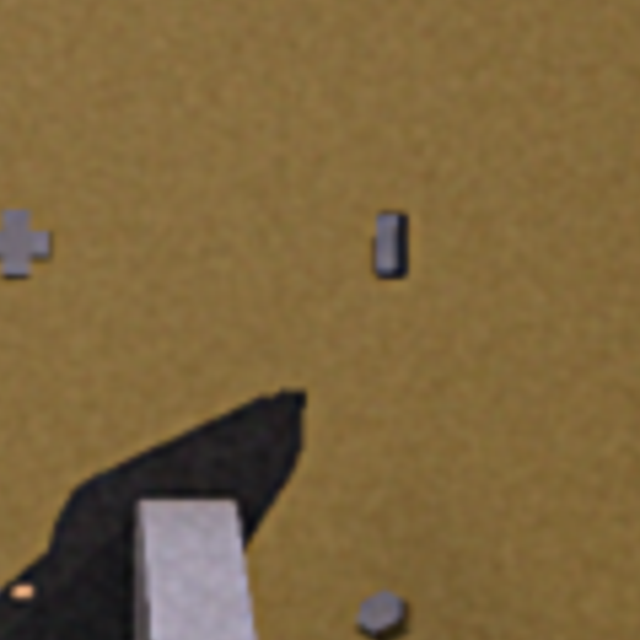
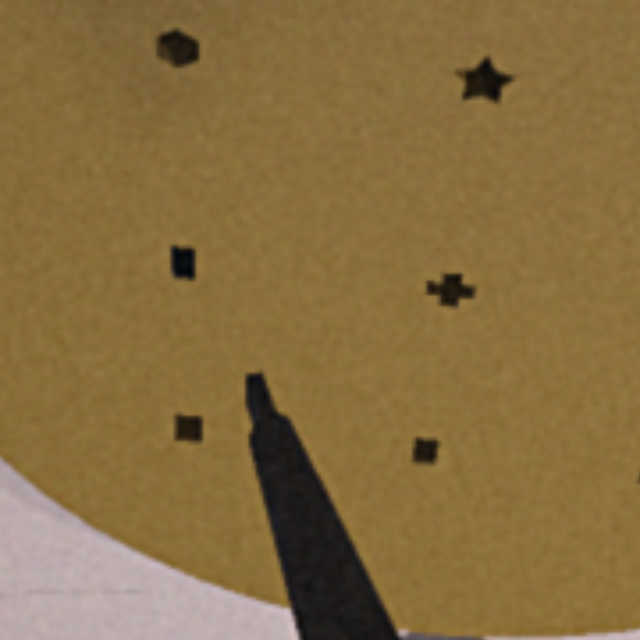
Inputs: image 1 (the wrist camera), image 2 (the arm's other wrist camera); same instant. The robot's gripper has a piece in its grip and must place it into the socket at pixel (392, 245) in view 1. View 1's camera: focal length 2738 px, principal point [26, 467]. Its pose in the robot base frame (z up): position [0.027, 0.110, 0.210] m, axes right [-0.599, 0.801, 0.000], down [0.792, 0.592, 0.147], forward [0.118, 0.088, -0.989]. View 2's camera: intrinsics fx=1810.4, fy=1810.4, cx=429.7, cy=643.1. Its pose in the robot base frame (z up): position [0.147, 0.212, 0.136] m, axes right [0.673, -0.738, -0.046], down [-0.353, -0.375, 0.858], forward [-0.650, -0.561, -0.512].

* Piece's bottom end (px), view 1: [293, 418]
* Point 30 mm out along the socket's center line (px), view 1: [454, 277]
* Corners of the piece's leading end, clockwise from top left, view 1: [282, 387], [305, 389], [305, 448], [281, 446]
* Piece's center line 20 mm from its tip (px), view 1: [208, 498]
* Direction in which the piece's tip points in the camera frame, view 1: [0.34, -0.26, 0.90]
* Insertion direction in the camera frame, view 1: [0.00, -0.15, 0.99]
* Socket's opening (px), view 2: [183, 263]
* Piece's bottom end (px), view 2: [253, 388]
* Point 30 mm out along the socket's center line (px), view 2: [146, 498]
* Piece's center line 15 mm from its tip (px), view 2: [297, 505]
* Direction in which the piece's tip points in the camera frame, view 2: [-0.31, -0.77, 0.56]
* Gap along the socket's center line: 23 mm
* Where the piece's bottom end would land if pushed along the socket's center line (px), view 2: [276, 204]
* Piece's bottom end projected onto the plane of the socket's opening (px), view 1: [263, 377]
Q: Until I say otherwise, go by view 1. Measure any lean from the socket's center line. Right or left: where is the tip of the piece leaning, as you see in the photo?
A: right
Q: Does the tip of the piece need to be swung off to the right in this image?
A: No.
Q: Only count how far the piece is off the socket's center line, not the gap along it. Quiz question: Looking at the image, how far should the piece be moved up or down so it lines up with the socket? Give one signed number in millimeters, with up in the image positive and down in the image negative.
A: +10 mm
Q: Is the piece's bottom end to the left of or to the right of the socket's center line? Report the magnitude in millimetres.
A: 9 mm left
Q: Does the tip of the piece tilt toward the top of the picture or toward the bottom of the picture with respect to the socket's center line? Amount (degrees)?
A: 7 deg up
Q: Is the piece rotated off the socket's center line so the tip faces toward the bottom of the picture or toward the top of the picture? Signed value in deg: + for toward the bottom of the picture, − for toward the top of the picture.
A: -7
